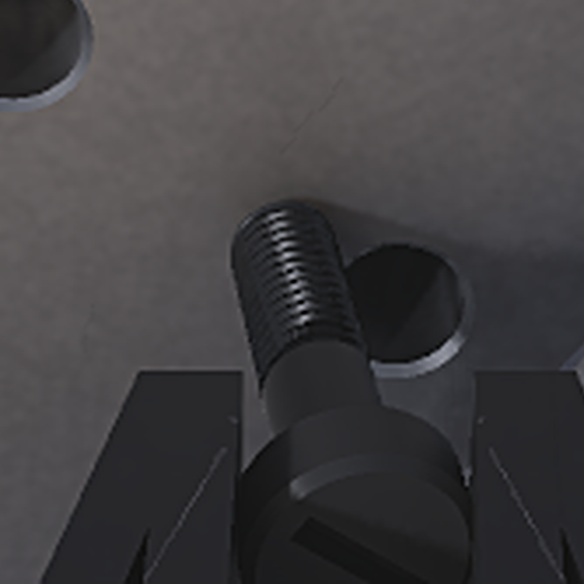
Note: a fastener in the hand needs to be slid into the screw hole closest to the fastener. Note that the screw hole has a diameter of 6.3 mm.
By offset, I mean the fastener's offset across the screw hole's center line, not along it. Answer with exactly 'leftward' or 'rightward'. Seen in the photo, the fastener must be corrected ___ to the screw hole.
rightward
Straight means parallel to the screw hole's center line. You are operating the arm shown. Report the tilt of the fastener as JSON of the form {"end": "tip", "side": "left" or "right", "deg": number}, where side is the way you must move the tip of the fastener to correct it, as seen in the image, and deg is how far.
{"end": "tip", "side": "right", "deg": 7.8}
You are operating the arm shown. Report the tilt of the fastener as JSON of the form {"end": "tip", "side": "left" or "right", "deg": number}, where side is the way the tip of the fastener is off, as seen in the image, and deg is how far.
{"end": "tip", "side": "left", "deg": 7.8}
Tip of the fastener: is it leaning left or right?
Left.
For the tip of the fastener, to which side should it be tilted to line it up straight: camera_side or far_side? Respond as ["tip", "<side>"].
["tip", "far_side"]
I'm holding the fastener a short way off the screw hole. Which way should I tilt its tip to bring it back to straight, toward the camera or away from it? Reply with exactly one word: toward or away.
away
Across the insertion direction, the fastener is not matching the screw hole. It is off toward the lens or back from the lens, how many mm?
Toward the lens, 4.2 mm.
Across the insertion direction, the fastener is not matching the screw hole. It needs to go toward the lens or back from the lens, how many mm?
Back from the lens, 4.2 mm.
